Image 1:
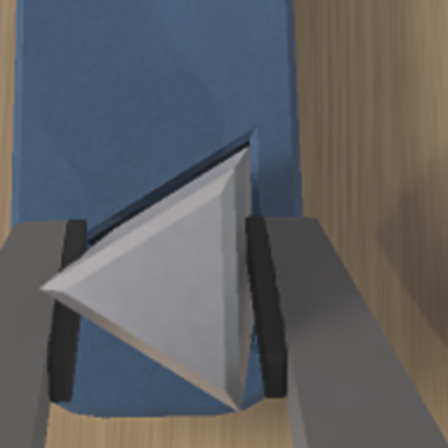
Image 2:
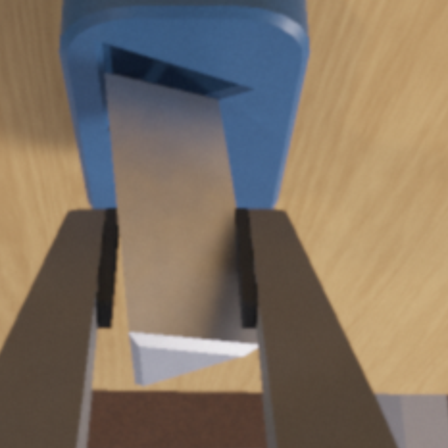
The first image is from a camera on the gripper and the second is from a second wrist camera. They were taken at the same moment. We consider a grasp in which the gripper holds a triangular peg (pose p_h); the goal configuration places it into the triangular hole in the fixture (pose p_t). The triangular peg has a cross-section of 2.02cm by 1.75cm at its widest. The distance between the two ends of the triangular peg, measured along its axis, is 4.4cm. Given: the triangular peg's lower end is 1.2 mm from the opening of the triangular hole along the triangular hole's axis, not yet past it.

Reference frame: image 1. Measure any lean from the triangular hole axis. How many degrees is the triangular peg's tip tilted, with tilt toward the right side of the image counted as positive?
6°
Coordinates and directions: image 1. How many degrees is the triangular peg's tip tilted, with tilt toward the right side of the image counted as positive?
6°
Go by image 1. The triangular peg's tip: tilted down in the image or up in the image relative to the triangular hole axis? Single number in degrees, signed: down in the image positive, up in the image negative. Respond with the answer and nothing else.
-4
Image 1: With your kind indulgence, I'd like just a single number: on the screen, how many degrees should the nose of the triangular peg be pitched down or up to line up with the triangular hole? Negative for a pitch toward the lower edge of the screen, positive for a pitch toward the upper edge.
-4°
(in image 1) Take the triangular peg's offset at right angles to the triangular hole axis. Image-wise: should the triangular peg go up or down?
Down
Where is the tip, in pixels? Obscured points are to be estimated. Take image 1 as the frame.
(206, 227)
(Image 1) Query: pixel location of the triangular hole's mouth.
(197, 240)
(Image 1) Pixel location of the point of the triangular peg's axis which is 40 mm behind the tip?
(173, 283)
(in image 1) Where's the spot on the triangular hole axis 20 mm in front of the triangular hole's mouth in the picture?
(202, 250)
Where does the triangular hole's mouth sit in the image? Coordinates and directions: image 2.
(152, 89)
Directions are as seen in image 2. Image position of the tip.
(144, 100)
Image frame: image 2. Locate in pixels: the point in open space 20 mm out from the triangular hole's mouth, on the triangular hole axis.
(150, 204)
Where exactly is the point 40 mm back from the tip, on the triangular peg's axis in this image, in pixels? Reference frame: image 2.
(172, 338)
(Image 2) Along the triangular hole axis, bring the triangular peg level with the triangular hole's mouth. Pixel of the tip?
(145, 94)
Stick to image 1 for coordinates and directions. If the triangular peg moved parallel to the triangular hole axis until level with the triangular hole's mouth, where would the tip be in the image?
(205, 227)
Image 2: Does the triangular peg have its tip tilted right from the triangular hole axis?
No
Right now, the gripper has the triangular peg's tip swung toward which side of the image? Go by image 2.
Left
